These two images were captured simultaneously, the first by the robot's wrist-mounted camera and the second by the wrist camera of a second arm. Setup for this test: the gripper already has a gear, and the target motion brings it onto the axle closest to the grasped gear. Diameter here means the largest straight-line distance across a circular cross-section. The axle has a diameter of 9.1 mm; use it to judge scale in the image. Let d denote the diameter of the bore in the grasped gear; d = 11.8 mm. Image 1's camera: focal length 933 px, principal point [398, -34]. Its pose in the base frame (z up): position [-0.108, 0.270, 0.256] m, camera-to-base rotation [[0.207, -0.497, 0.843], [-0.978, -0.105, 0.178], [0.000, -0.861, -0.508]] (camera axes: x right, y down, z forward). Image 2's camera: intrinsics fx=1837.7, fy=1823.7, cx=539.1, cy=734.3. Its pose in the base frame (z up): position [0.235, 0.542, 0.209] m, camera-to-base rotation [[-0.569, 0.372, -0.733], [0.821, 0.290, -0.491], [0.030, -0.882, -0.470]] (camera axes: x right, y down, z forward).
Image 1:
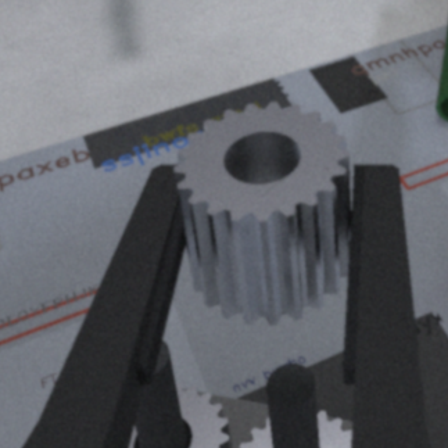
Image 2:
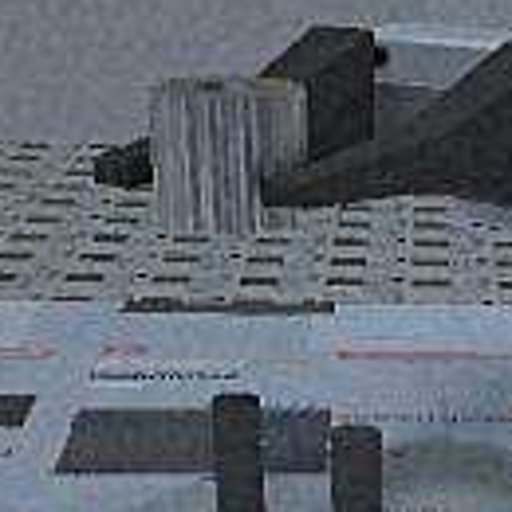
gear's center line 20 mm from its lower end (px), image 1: [263, 167]
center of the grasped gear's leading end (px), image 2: [232, 217]
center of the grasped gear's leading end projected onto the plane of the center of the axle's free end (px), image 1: [284, 386]
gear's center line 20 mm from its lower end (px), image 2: [227, 99]
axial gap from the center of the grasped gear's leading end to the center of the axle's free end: 33.4 mm
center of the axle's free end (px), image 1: [290, 384]
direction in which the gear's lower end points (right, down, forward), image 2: [-0.03, 0.88, 0.47]
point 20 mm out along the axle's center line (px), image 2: [230, 292]
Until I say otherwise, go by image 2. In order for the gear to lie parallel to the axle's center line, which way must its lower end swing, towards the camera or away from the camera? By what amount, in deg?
0°
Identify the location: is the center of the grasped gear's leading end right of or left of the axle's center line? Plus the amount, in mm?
right, 1.1 mm
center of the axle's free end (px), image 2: [235, 399]
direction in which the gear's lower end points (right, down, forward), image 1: [0.00, 0.86, 0.51]
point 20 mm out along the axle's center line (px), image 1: [283, 311]
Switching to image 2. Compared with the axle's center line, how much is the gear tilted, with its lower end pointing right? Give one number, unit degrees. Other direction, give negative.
0
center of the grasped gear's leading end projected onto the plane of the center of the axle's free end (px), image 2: [241, 400]
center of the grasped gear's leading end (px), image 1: [272, 258]
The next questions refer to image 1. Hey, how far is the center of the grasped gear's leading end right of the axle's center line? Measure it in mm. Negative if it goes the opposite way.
-1.1
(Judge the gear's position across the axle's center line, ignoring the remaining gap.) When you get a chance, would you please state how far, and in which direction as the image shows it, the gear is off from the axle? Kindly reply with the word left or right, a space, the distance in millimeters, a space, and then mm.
left 1.1 mm
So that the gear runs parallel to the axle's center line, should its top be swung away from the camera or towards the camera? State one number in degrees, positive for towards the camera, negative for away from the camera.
0
